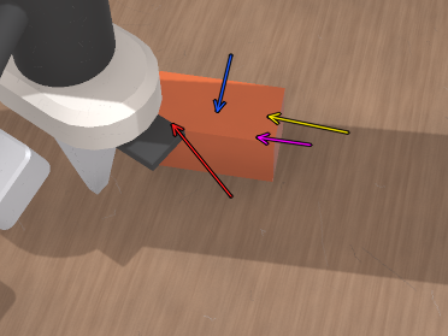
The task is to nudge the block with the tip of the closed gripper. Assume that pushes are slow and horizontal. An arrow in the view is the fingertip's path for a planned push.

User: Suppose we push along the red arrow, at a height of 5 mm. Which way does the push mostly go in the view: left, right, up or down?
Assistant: up

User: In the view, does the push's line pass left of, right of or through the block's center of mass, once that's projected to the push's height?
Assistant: Left of it

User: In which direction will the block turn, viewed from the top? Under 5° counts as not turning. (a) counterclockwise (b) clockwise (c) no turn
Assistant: b
